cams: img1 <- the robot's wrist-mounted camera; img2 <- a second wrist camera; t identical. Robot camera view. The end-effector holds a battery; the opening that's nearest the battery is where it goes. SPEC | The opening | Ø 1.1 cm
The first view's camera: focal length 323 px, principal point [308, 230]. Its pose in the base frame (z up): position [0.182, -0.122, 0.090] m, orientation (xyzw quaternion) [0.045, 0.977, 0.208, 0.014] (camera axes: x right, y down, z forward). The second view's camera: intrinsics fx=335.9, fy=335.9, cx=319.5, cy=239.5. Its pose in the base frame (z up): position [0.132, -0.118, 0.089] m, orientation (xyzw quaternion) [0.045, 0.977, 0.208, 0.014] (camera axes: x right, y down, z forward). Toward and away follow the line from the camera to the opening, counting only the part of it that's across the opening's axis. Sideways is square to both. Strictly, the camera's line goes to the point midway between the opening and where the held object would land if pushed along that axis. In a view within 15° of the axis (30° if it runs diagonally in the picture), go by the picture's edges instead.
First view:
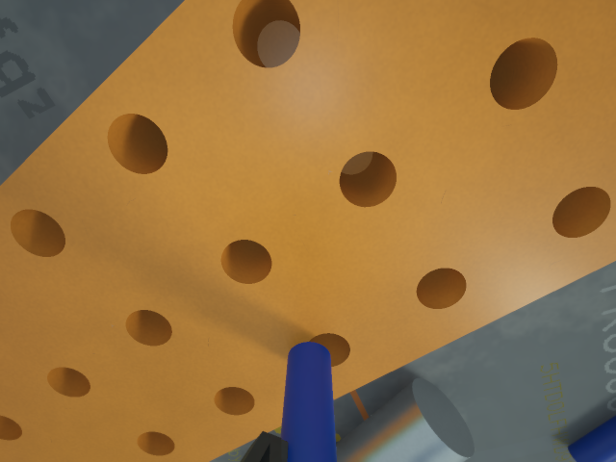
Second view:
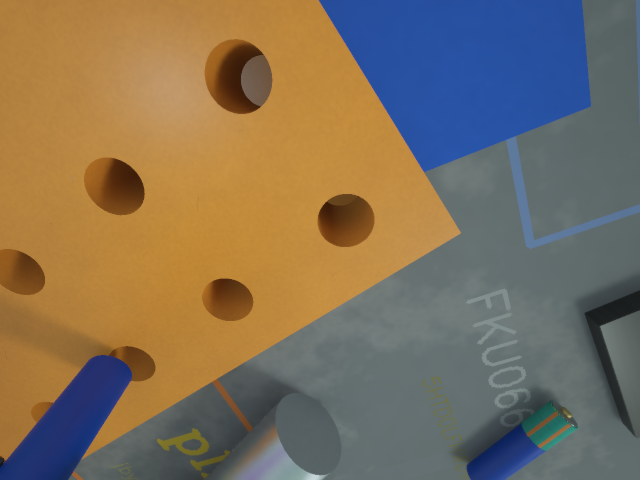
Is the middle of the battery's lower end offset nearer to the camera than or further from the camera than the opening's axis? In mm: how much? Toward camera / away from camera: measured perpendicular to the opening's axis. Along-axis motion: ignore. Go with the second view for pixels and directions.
further, 3.4 mm

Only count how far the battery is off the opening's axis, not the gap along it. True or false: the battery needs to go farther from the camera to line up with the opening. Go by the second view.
False

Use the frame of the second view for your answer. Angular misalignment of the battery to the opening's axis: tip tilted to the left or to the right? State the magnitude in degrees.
left, 1 degree

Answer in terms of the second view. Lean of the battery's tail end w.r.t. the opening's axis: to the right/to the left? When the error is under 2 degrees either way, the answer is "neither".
neither

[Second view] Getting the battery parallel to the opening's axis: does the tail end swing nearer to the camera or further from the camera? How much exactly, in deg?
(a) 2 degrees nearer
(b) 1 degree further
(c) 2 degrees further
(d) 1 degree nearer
a

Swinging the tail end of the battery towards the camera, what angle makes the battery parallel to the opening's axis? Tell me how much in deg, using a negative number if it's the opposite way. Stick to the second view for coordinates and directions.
+2

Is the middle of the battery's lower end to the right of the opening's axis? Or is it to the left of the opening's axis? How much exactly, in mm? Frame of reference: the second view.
left, 3.2 mm

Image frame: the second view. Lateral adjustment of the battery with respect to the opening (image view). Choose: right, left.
Right

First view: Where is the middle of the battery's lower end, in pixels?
[309, 356]

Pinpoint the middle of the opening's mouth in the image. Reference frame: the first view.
[327, 350]

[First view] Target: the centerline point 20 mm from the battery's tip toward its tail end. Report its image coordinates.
[308, 440]

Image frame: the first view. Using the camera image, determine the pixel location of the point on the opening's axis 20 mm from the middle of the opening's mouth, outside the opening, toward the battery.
[332, 428]

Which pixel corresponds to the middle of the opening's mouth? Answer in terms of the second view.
[132, 364]

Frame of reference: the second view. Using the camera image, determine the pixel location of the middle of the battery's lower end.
[110, 370]

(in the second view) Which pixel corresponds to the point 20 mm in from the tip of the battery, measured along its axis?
[47, 457]

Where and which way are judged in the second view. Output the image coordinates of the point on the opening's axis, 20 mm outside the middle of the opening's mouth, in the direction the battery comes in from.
[75, 445]

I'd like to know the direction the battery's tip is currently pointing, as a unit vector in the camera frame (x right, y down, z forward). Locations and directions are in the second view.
[0.02, -0.45, 0.90]

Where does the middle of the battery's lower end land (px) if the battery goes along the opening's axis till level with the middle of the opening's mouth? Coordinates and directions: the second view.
[113, 366]

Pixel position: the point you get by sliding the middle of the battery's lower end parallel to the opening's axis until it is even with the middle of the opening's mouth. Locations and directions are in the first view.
[309, 352]
